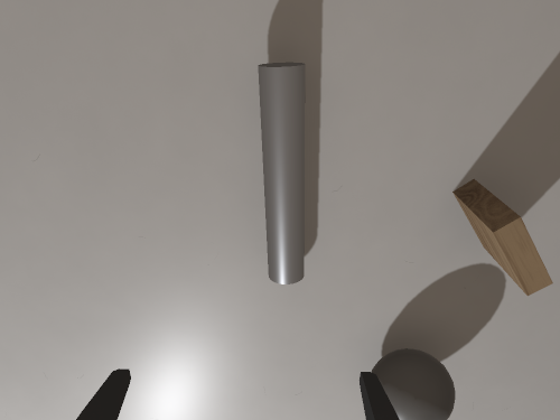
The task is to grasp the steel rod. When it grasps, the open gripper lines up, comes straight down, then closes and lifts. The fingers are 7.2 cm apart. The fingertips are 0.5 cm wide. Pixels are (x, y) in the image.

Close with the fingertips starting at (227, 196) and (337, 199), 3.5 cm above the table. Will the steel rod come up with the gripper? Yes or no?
No
